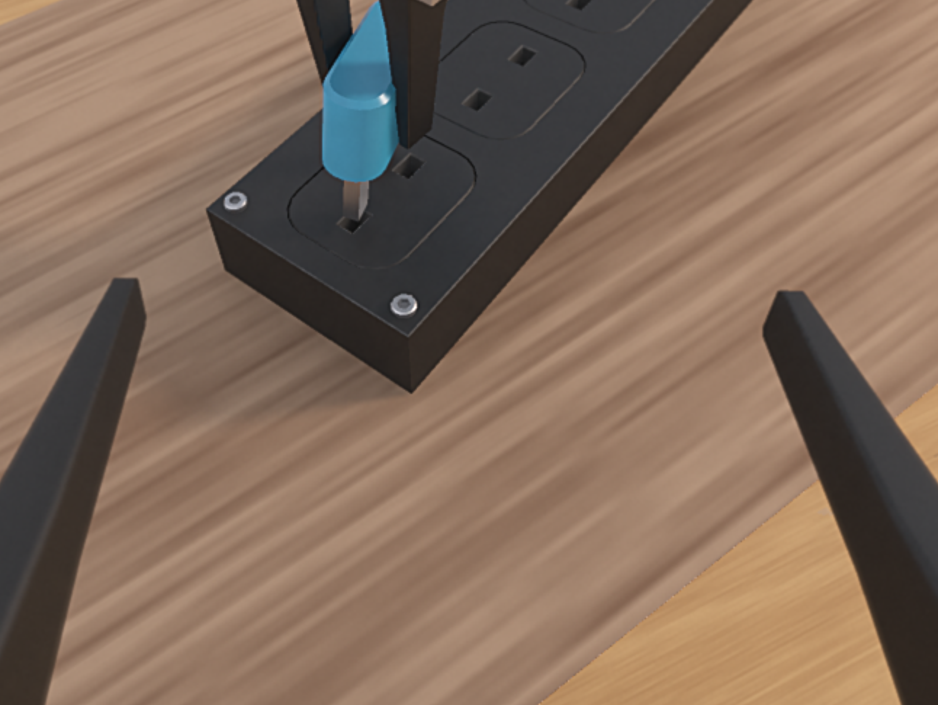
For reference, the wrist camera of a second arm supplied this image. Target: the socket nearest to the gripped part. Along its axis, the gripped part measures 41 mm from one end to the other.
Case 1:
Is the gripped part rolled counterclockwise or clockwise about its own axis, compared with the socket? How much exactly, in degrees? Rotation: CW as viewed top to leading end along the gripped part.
counterclockwise, 19 degrees

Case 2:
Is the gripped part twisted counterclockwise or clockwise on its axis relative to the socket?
counterclockwise

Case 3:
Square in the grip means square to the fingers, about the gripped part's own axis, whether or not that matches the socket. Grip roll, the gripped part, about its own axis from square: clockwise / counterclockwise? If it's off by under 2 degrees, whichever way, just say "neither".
counterclockwise

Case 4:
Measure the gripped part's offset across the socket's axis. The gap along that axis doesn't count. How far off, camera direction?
1.6 mm too far from the camera.

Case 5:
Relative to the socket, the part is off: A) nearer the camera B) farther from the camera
B

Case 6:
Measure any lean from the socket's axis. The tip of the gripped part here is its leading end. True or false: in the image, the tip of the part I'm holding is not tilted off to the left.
False

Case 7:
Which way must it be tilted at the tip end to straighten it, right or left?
right

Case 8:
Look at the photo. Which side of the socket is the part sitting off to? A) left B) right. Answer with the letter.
A

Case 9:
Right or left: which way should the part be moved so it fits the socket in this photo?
right

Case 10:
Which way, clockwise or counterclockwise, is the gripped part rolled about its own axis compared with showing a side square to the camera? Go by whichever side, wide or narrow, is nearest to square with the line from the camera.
clockwise

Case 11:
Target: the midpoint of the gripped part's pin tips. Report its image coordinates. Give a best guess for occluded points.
(370, 180)

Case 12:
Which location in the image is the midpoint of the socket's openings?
(382, 191)

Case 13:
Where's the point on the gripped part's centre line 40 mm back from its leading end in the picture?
(380, 49)

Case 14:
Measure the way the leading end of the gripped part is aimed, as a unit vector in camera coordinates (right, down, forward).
[-0.06, 0.62, 0.78]

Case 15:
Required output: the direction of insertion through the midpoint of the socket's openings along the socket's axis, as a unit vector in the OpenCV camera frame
[0.06, 0.61, 0.79]

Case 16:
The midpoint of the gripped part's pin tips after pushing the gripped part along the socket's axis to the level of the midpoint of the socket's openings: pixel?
(371, 188)

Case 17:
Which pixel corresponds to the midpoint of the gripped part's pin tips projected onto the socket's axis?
(381, 184)
